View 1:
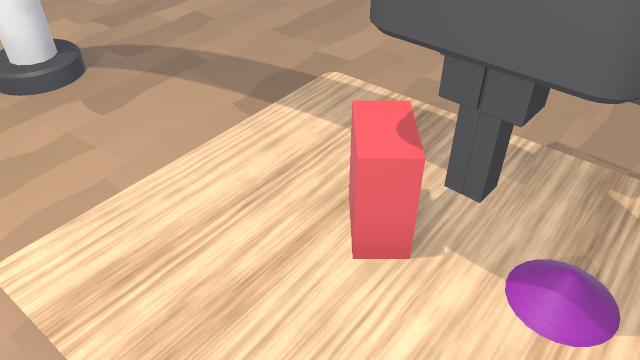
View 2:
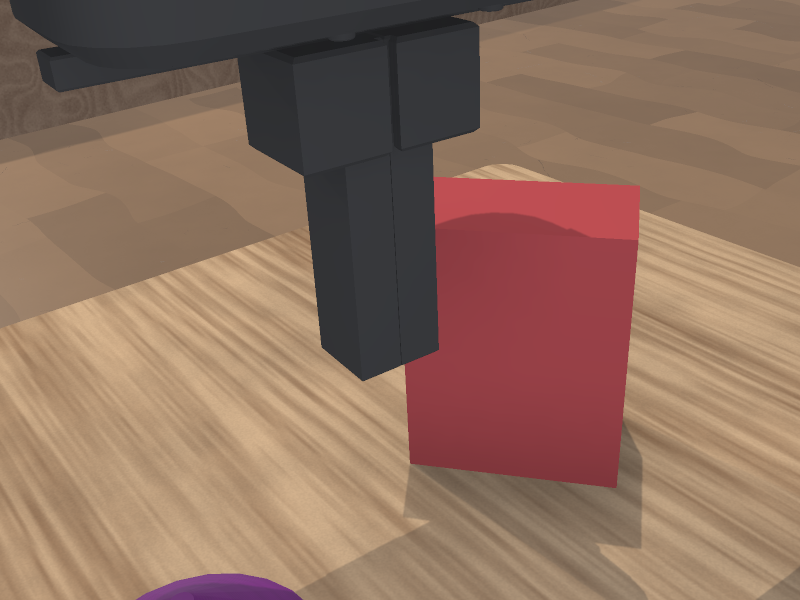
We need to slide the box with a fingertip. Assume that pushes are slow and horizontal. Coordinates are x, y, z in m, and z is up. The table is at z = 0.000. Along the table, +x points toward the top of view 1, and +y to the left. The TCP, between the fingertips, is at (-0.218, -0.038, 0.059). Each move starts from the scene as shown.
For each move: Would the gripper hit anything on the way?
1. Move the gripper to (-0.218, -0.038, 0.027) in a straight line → No.
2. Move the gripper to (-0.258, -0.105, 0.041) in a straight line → No.
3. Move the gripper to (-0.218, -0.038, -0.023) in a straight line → Yes.
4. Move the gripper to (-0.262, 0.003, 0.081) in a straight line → No.
